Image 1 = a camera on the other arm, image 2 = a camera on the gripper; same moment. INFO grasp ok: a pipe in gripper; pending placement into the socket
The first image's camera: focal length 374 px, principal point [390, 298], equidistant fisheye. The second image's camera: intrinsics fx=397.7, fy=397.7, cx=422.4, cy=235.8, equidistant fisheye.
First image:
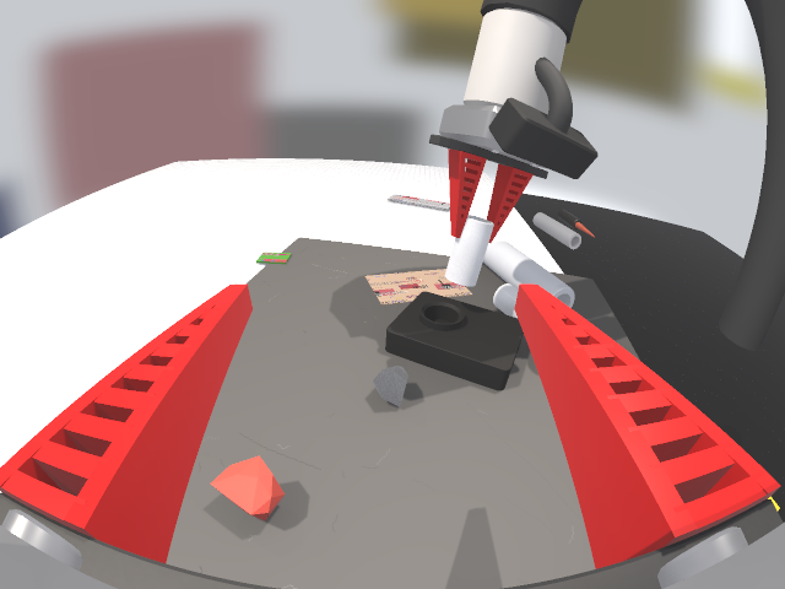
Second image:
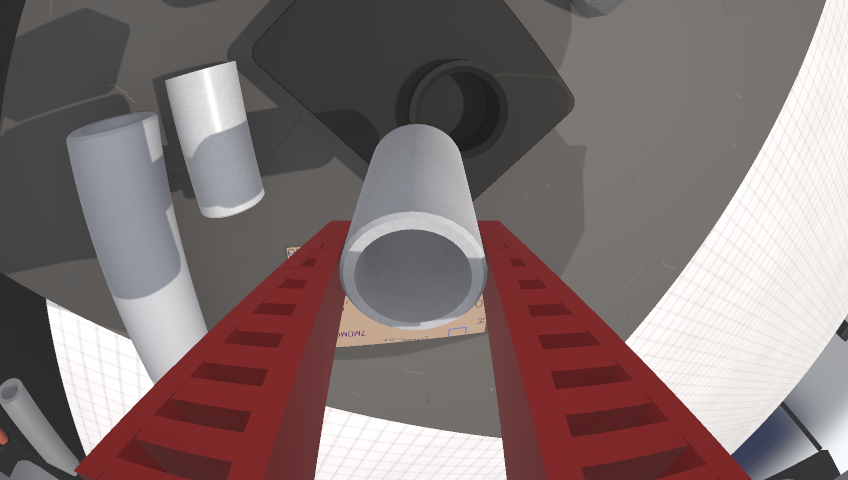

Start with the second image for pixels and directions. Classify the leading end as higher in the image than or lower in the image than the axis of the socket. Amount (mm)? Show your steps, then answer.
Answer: Leading end at [416, 167], socket at [463, 113]
Gap along the axis ≈ 18.3 mm
Pushed straight in, it lands at [405, 148]
Its miss has a component of 32.4 px down in the image
Scale that way ≈ 3.26 px/mm
Offset = 32.4 / 3.26 = 9.9 mm
Answer: lower, 9.9 mm

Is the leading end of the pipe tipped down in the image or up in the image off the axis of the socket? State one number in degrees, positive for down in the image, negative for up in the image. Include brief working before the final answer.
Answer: Leading end at [416, 167]
30 mm back along its center line: [414, 228]
If it were straight, that would be at [445, 219]
The difference has a component of 7.7 px down in the image
At about 4.79 px/mm, that's 7.7 / 4.79 = 1.6 mm
Its rear end leans asin(1.6 / 30) = 3° that way, so its leading end points up in the image
Answer: -3

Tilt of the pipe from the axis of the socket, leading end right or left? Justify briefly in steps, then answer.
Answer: Leading end at [416, 167]
30 mm back along its center line: [414, 228]
If it were straight, that would be at [445, 219]
The difference has a component of 30.1 px left
At about 5.27 px/mm, that's 30.1 / 5.27 = 5.7 mm
Its rear end leans asin(5.7 / 30) = 11° that way, so its leading end points right
Answer: right

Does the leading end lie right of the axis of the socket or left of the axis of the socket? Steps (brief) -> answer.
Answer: Leading end at [416, 167], socket at [463, 113]
Gap along the axis ≈ 18.3 mm
Pushed straight in, it lands at [405, 148]
Its miss has a component of 57.2 px left
Scale that way ≈ 3.31 px/mm
Offset = 57.2 / 3.31 = 17.3 mm
Answer: left
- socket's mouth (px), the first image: [442, 312]
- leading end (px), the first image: [460, 279]
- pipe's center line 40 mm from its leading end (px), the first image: [475, 226]
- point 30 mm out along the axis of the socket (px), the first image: [447, 273]
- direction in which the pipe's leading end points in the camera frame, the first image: [-0.22, 0.90, 0.38]
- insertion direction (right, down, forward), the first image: [-0.06, 0.87, 0.49]
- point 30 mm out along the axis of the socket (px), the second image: [500, 139]
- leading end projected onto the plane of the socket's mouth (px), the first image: [456, 302]

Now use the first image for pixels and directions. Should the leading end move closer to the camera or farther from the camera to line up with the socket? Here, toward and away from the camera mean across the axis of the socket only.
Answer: closer

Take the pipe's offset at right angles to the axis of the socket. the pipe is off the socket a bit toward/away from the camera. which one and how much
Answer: away, 17.7 mm

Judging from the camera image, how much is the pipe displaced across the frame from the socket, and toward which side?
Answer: 9.2 mm toward the right

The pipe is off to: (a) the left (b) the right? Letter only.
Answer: b
